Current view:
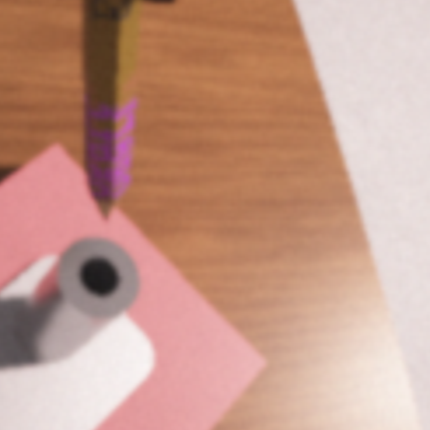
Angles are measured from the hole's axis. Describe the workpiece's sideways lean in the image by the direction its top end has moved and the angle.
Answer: Left, 19°
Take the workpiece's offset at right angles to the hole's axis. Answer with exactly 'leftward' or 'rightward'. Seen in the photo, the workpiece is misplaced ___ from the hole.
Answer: leftward
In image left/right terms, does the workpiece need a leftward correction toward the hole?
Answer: No
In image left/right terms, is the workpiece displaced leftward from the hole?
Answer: Yes
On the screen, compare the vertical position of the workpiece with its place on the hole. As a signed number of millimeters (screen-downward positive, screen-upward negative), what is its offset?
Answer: -13 mm
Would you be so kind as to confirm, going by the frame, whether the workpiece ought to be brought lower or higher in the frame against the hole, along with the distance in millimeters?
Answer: Lower, 13 mm
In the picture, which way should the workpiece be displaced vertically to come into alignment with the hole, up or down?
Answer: Down
